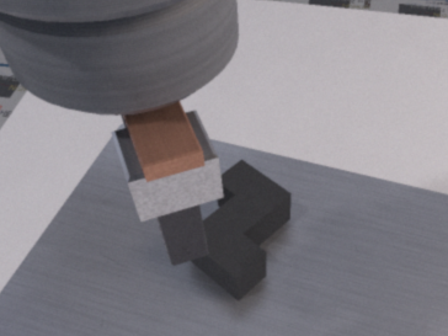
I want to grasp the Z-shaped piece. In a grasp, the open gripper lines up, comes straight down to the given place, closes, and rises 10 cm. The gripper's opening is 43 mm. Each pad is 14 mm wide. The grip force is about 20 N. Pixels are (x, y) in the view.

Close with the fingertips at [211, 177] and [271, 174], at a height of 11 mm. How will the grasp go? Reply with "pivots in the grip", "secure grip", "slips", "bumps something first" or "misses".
slips
